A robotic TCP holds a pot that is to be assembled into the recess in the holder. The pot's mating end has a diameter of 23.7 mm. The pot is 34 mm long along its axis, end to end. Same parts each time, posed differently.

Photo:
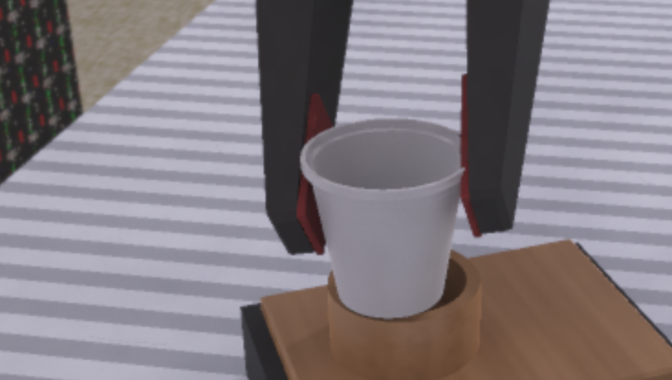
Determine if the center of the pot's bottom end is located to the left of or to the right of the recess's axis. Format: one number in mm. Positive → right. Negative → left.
-3.0
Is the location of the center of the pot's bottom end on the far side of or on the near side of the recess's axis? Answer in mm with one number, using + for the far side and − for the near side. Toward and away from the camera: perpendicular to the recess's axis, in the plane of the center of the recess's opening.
-5.4
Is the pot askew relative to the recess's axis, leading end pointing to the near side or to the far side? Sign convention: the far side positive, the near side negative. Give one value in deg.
0
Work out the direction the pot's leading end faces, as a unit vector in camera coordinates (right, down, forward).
[0.00, 0.91, 0.42]

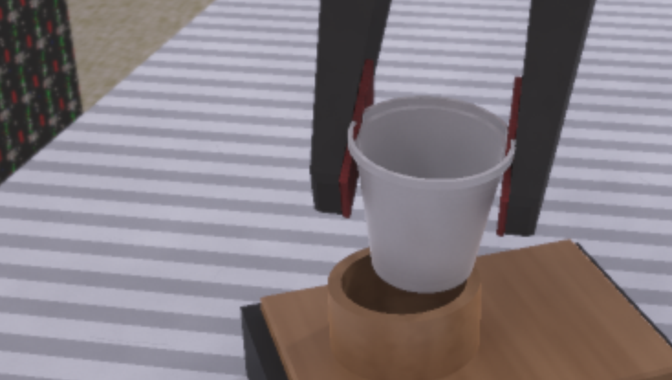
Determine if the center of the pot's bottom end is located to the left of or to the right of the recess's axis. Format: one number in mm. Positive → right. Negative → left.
+4.4
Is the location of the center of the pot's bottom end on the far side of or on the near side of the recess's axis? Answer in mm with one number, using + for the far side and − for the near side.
+5.3
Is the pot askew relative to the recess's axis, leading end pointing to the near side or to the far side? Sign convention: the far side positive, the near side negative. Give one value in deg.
+6
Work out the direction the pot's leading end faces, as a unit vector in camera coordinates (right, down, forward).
[-0.08, 0.85, 0.51]

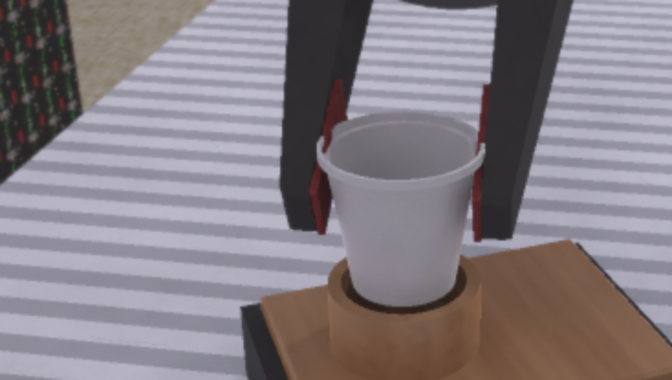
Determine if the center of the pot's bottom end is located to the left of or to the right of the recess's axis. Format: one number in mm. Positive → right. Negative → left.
0.0
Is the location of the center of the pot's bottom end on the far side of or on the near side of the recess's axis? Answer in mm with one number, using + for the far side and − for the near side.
0.0
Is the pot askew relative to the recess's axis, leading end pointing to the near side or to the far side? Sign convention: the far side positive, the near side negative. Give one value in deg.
0
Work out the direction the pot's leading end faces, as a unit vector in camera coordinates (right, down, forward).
[0.00, 0.91, 0.42]

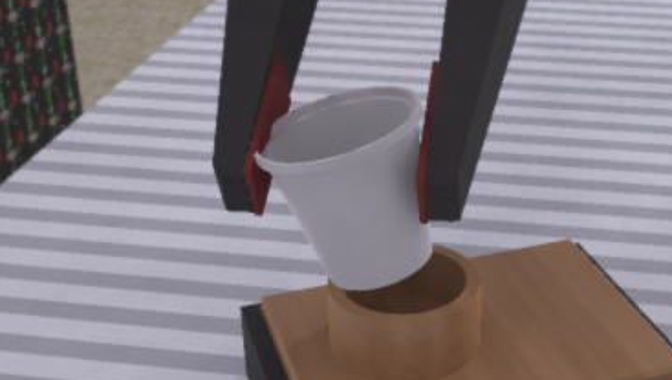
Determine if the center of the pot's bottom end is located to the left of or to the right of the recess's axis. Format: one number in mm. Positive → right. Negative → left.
-5.1
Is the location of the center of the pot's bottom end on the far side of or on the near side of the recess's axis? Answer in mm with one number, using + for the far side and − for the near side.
-6.2
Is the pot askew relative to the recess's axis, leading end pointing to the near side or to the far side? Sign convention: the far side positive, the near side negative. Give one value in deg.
-2
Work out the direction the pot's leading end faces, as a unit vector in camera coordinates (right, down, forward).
[0.25, 0.88, 0.40]

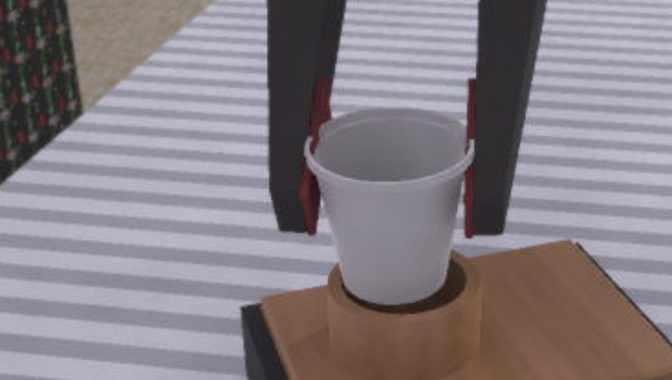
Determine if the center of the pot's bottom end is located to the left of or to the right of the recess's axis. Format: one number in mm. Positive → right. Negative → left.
-2.1
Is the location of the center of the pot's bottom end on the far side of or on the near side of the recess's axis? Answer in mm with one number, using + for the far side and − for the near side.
+0.5
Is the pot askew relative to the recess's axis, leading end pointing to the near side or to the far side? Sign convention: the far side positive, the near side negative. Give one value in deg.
+2
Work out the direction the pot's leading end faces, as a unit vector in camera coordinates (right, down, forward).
[0.00, 0.89, 0.46]

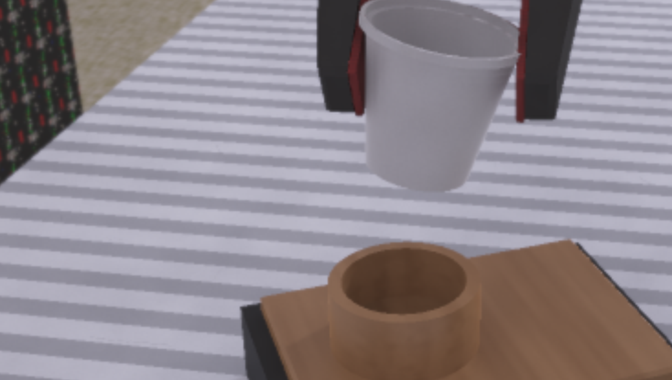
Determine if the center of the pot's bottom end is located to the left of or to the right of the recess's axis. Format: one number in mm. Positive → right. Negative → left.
+3.4
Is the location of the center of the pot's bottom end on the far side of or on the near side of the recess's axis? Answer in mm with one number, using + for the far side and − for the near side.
+6.1
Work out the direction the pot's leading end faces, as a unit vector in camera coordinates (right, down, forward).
[-0.20, 0.89, 0.41]

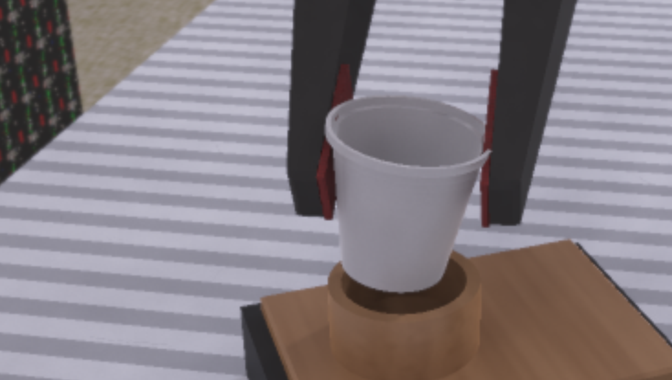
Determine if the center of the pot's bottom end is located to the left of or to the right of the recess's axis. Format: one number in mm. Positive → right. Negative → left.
-2.5
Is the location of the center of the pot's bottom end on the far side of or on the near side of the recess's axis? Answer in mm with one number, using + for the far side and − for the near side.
+0.3
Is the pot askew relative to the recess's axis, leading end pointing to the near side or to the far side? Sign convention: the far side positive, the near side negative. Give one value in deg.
+1
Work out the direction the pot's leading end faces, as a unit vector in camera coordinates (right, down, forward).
[-0.14, 0.89, 0.42]
